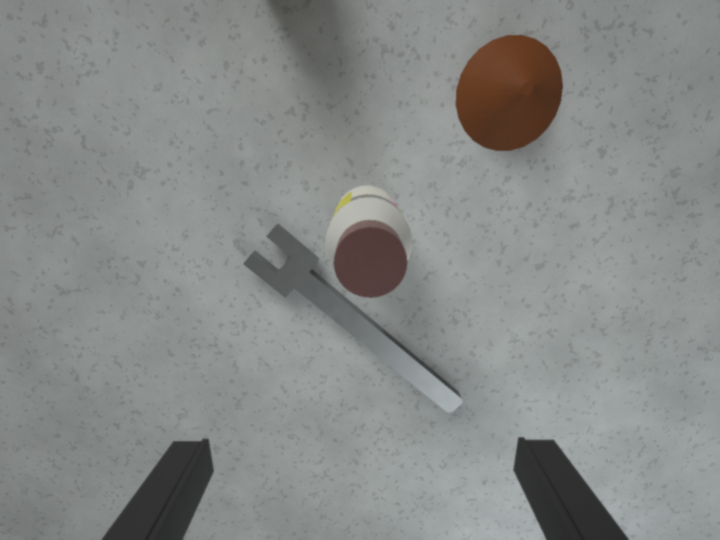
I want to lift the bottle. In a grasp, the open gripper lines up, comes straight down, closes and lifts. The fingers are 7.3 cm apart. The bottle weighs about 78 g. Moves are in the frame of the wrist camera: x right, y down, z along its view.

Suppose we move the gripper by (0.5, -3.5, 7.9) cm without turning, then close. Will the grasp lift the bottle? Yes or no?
No

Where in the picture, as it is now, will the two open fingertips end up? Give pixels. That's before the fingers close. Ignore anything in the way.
(292, 291) and (452, 290)

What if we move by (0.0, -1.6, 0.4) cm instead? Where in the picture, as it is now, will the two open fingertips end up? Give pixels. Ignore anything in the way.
(219, 381) and (507, 379)

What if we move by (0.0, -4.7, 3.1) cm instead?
(249, 260) and (475, 259)

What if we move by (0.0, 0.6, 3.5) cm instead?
(253, 421) and (471, 420)

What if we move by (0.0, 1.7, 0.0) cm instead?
(212, 526) and (514, 525)
